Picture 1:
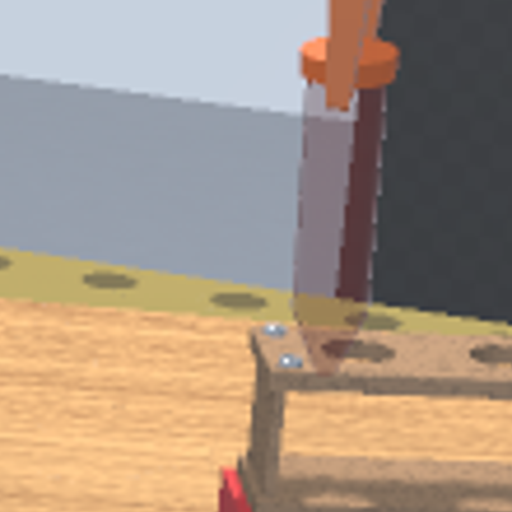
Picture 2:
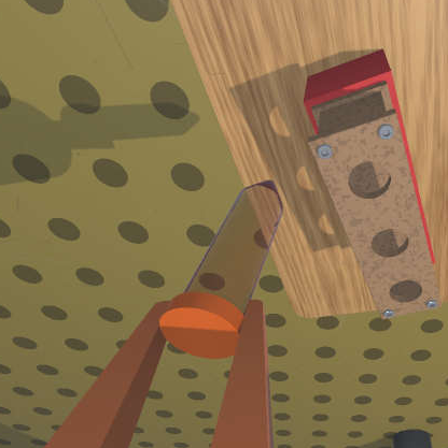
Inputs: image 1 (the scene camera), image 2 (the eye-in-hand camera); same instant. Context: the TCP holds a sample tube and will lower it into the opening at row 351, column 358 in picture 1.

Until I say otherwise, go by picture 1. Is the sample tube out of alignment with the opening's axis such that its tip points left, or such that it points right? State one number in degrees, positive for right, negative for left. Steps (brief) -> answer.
Tip at [325, 373]
50 mm back along its center line: [340, 169]
If it were straight, that would be at [348, 164]
The difference has a component of 7.3 px left
At about 4.41 px/mm, that's 7.3 / 4.41 = 1.7 mm
Its tail end leans asin(1.7 / 50) = 2° that way, so its tip points right
Answer: 2

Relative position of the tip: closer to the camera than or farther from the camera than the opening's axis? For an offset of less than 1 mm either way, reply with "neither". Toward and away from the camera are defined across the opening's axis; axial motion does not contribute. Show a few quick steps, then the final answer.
Picture 1: tip at [325, 373], opening at [358, 351]
Picture 2: tip at [269, 184], opening at [369, 180]
Let g be the gap along the axis, d the offset away from picture 1's camera, and s the offset to the right in picture 1
s ≈ -7.3 mm
In picture 1 it looks -6.0 mm out along the axis: 0.96 g + 0.29 d = -6.0
In picture 2 it looks -41.1 mm across the axis (right is positive): 1.0 d - 0.05 s = -41.1
Solving: g = 6.3 mm, d = -41.5 mm
Answer: Closer

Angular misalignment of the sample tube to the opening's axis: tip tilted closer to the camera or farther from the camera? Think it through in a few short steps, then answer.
If it were straight, the sample tube would be seen about 72° from end-on
It's seen about 67° from end-on
Its tail end leans 72 - 67 = 5° closer to the camera, so its tip points farther from the camera
Answer: Farther

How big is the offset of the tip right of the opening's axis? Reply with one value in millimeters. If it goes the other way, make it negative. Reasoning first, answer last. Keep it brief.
Tip at [325, 373], opening at [358, 351]
Gap along the axis ≈ 6.4 mm
Pushed straight in, it lands at [322, 399]
Its miss has a component of 30.2 px left
Scale that way ≈ 4.11 px/mm
Offset = 30.2 / 4.11 = 7.3 mm
Answer: -7.3
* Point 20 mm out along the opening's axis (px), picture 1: [367, 273]
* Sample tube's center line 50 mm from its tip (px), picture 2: [233, 264]
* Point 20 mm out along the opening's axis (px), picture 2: [372, 207]
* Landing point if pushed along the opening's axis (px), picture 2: [271, 176]
